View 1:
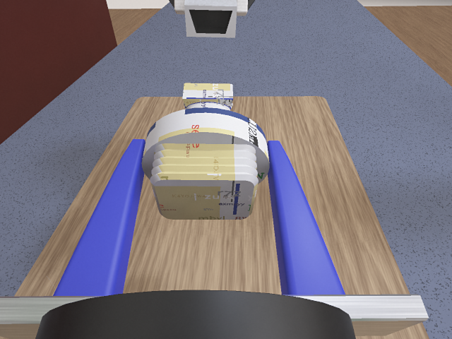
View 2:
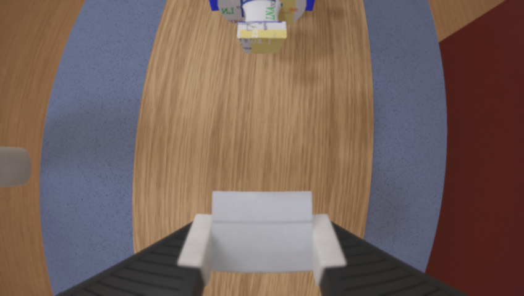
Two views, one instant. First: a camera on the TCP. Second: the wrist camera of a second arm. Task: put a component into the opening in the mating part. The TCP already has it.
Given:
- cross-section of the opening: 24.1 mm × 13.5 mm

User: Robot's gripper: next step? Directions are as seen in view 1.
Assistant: It's lined up and straight, so guide it straight in.
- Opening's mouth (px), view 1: [210, 22]
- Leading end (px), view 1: [208, 93]
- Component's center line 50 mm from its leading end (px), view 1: [205, 186]
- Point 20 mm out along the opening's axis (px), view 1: [210, 41]
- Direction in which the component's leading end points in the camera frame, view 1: [-0.01, -0.80, 0.60]
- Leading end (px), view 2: [262, 45]
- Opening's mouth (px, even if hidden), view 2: [262, 194]
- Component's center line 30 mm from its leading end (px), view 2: [262, 5]
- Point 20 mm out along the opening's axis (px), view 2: [262, 136]
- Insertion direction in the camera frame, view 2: [0.00, 0.96, -0.29]
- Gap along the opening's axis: 62 mm
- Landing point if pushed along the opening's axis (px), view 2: [262, 194]
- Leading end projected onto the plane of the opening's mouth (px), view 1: [210, 22]
